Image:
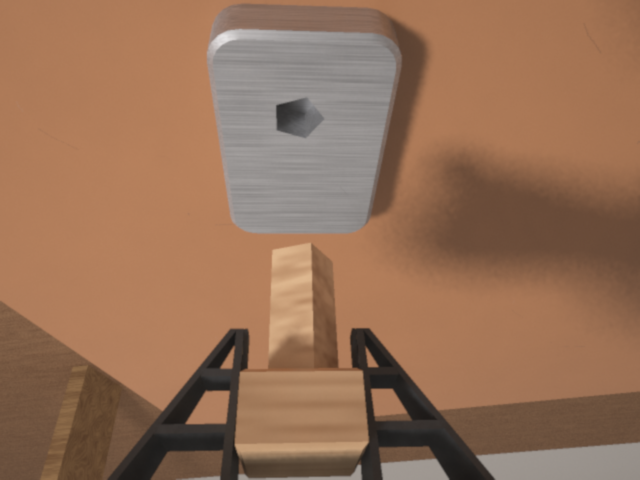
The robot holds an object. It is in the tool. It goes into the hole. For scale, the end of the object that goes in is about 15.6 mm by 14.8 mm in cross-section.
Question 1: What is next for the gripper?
It's lined up and straight, so slide it straight in.
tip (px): [299, 261]
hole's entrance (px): [298, 118]
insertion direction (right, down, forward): [-0.03, -0.80, 0.60]
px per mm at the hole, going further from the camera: 2.5
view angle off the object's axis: 55°
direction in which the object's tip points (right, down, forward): [-0.03, -0.79, 0.61]
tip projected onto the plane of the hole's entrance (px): [298, 118]
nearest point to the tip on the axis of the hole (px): [299, 261]
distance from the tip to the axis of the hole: 0.2 mm
